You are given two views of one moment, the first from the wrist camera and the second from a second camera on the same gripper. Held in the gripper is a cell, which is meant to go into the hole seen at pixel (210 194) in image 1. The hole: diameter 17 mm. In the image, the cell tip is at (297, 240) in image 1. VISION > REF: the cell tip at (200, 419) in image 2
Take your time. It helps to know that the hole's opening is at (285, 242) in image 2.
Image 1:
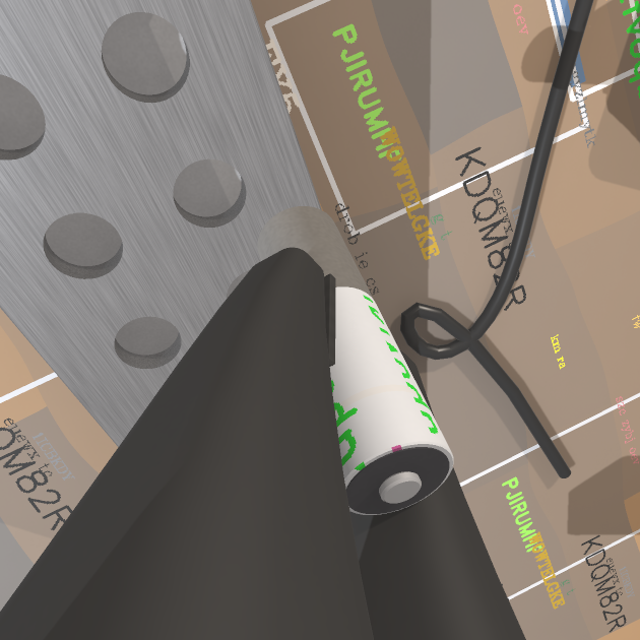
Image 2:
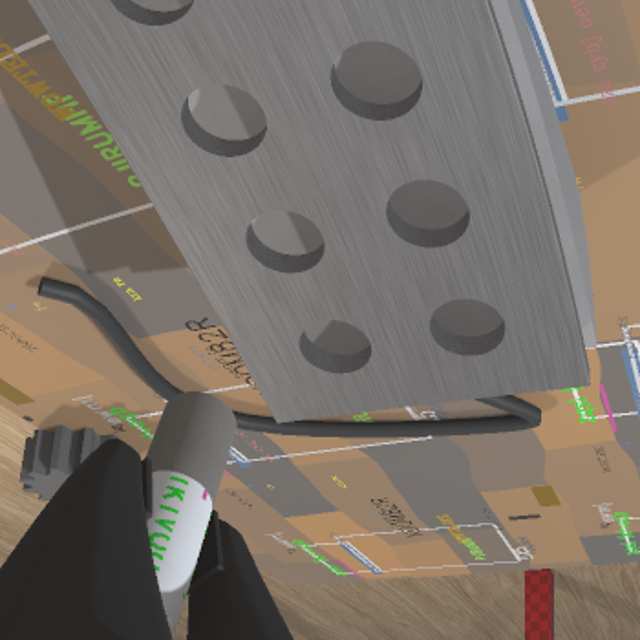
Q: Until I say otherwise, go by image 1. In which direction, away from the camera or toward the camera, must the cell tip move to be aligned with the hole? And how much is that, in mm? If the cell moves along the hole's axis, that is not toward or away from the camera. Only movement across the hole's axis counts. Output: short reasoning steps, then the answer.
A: Image 1: tip at (297, 240), hole at (210, 194)
Image 2: tip at (200, 419), hole at (285, 242)
Let g be the gap along the axis, d the offset away from image 1's camera, and s the offset to the right in image 1
s ≈ 12.1 mm
In image 1 it looks 11.8 mm out along the axis: 0.4 g + 0.91 d - 0.09 s = 11.8
In image 2 it looks 36.6 mm out along the axis: 0.63 g - 0.64 d + 0.44 s = 36.6
Solving: g = 44.3 mm, d = -5.3 mm
=> 5.3 mm away
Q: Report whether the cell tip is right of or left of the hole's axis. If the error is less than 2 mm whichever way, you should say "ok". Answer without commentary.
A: Right
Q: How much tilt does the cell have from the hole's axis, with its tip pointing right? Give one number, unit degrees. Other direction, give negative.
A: 3
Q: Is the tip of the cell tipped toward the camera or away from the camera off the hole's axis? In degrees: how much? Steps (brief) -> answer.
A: If it were straight, the cell would be seen about 30° from end-on
It's seen about 37° from end-on
Its rear end leans 37 - 30 = 7° away from the camera, so its tip points toward the camera
=> 7° toward
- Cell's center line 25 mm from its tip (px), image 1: (338, 337)
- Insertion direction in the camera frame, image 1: [-0.31, -0.56, 0.77]
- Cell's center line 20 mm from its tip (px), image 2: (175, 492)
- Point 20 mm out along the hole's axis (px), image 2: (269, 303)
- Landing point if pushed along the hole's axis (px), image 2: (244, 271)
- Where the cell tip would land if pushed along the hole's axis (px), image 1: (249, 154)
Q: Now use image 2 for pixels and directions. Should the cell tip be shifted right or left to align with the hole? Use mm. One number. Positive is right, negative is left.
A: 6.9
